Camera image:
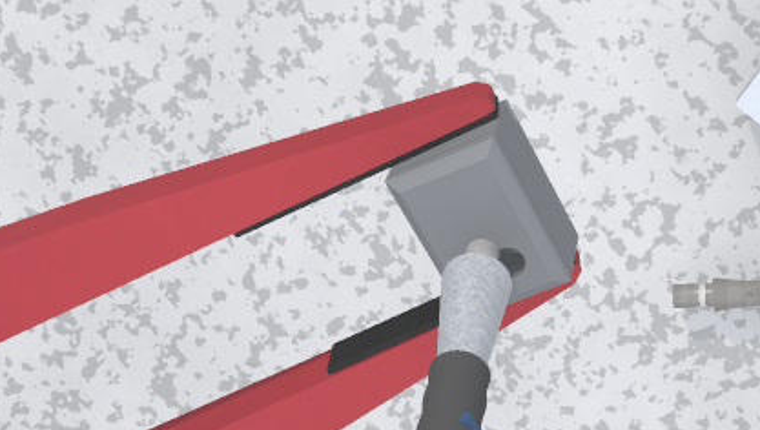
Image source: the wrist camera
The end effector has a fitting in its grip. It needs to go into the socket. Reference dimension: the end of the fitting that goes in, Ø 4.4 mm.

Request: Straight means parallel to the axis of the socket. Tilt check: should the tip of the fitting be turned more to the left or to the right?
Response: right

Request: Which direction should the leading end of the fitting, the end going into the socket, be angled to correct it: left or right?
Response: right

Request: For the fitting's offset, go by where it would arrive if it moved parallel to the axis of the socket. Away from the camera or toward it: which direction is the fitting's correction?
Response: Away from the camera.

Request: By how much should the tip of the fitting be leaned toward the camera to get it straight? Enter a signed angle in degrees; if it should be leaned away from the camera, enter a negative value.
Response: -5°

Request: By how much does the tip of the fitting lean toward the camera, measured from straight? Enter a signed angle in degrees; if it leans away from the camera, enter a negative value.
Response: 5°

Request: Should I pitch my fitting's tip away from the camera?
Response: Yes.

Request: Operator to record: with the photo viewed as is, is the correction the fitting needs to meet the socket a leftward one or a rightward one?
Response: Rightward

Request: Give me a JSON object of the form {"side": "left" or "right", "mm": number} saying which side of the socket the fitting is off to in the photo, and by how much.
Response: {"side": "left", "mm": 3.8}

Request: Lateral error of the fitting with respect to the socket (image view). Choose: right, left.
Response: Left
